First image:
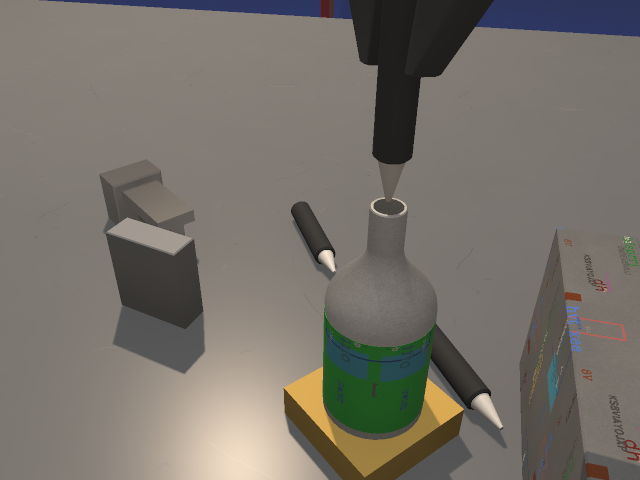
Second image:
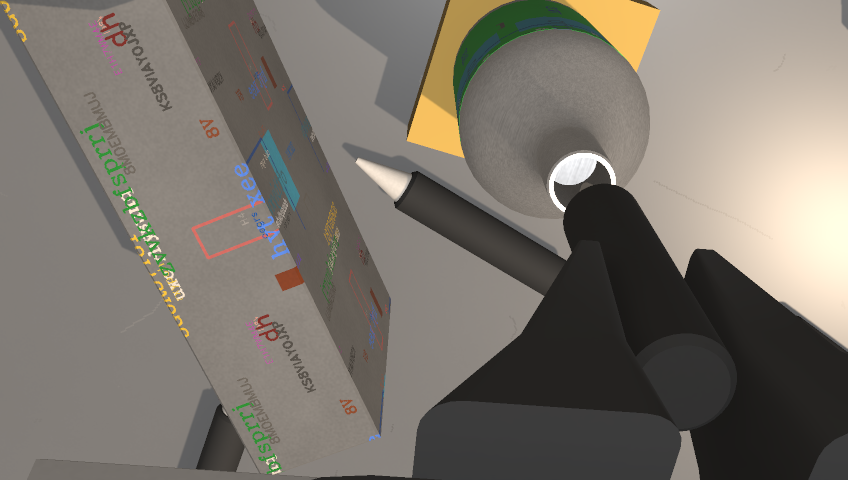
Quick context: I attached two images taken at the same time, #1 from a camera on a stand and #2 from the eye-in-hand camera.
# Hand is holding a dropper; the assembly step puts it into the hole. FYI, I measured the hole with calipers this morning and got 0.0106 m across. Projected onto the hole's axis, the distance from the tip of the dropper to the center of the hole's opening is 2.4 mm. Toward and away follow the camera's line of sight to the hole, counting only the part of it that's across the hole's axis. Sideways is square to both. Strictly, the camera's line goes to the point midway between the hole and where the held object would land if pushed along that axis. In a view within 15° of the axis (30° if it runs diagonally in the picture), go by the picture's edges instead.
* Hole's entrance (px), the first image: (388, 206)
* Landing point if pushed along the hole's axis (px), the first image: (387, 206)
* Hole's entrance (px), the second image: (582, 185)
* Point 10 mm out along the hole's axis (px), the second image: (590, 202)
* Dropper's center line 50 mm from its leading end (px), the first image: (401, 51)
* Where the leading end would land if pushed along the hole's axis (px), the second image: (584, 183)
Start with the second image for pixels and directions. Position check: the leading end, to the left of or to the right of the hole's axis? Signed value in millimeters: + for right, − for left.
0.4
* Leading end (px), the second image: (586, 187)
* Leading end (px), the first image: (388, 200)
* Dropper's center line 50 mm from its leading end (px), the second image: (642, 305)
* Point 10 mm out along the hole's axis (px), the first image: (391, 180)
